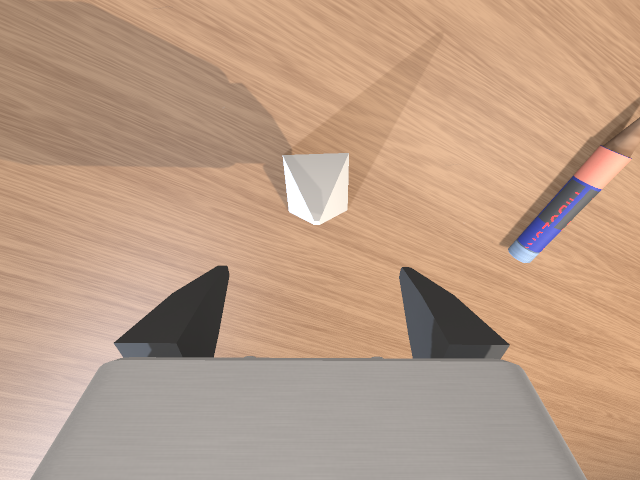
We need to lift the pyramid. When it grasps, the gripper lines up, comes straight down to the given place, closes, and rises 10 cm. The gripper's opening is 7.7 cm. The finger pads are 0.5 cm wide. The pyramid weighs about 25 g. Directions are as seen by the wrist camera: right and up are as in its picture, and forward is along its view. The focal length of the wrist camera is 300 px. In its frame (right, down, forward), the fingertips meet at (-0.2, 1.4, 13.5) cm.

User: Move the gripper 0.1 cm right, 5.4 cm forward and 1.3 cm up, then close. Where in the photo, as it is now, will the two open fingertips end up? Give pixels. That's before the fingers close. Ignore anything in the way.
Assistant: (256, 240) and (378, 242)

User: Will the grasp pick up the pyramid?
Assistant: No
